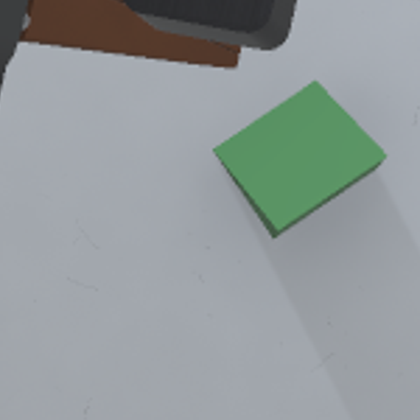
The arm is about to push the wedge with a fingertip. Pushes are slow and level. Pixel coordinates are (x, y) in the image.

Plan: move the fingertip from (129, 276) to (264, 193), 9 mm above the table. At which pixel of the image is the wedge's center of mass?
(305, 168)

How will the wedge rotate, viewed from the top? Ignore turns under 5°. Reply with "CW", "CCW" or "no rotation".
no rotation
